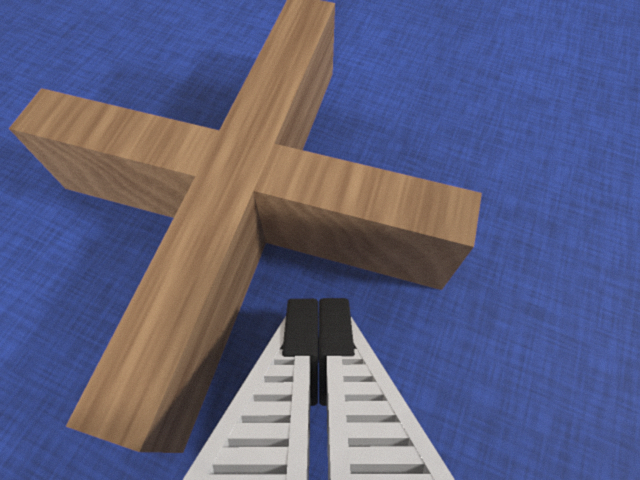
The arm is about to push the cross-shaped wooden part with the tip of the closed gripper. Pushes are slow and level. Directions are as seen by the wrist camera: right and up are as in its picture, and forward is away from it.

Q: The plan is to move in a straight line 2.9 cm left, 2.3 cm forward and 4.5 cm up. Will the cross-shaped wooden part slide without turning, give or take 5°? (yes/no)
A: yes

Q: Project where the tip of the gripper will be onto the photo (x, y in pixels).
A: (231, 170)

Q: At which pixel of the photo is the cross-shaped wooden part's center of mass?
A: (244, 190)

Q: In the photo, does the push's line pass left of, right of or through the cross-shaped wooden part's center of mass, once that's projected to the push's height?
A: Through it

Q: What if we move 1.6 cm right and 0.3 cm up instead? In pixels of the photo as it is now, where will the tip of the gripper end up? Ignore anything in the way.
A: (376, 313)

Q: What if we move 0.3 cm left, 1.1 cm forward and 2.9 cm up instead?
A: (309, 218)

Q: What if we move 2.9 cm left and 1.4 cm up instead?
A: (211, 270)

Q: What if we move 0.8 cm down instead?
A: (318, 351)

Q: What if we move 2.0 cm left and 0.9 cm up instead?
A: (245, 289)

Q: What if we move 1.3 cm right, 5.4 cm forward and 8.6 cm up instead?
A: (351, 82)
